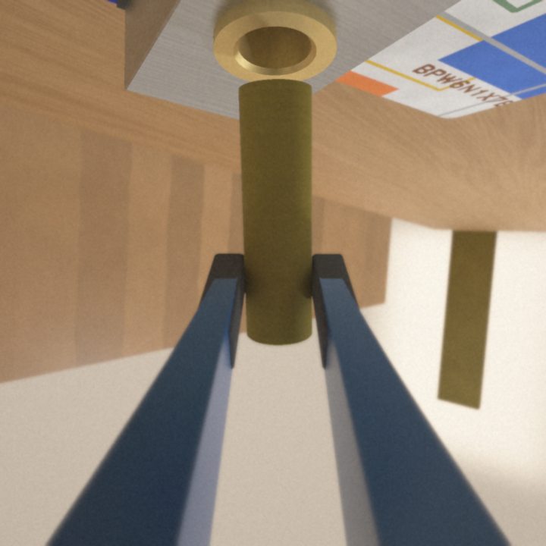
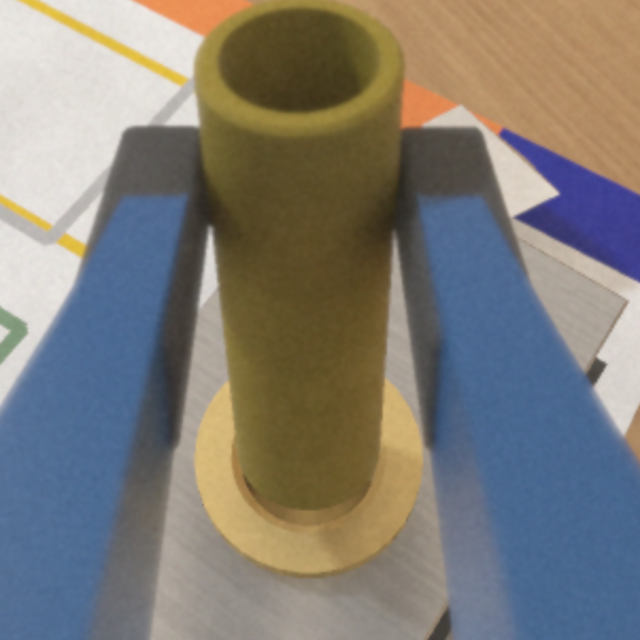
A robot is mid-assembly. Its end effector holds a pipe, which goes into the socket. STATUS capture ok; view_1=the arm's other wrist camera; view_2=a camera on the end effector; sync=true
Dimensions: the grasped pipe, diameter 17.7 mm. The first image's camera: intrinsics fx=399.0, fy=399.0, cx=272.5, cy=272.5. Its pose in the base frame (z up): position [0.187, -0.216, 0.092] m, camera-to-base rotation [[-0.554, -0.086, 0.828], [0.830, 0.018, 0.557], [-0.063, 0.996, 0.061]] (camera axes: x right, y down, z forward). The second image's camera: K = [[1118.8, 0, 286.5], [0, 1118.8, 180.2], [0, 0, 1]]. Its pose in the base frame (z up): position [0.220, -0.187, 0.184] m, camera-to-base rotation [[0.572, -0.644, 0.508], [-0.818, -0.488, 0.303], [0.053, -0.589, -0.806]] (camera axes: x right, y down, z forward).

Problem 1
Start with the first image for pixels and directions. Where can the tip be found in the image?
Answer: (275, 89)

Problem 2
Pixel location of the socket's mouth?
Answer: (274, 53)

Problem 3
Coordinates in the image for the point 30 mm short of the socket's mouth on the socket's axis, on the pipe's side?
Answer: (275, 174)

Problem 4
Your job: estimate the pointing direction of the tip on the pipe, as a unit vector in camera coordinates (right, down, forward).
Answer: [-0.02, -0.98, -0.19]

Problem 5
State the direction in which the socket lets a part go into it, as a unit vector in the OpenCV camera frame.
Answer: [0.00, -1.00, 0.04]

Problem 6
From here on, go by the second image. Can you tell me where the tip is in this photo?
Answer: (308, 443)

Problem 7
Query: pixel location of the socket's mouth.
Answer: (308, 454)

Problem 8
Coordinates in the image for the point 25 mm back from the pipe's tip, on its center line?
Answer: (305, 322)

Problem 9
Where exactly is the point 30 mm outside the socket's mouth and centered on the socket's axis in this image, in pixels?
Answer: (308, 371)

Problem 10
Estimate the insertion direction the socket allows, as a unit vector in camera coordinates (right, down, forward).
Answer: [0.02, 0.51, 0.86]

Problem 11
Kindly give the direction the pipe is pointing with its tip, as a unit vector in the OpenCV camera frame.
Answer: [0.03, 0.69, 0.72]

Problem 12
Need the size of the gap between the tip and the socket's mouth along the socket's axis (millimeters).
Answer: 9.9

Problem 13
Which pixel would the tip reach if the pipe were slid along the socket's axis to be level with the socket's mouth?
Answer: (308, 467)

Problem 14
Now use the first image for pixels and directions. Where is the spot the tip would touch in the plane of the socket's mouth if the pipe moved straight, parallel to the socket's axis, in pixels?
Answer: (275, 49)

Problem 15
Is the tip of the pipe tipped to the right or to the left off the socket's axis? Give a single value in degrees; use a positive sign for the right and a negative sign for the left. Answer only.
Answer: -1

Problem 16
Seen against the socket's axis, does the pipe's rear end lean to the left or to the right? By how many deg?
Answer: 1° right

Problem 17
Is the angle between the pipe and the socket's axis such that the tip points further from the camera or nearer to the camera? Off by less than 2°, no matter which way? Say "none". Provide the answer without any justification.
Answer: nearer

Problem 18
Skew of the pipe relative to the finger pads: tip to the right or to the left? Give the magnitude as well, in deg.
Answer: 1° left

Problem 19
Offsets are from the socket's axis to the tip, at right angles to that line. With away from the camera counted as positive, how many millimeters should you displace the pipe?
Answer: 1.7 mm

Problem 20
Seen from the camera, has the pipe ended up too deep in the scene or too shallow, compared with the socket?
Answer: Too shallow

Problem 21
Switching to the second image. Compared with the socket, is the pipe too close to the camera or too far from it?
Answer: Too close

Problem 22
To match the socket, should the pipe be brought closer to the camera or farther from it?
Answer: Farther
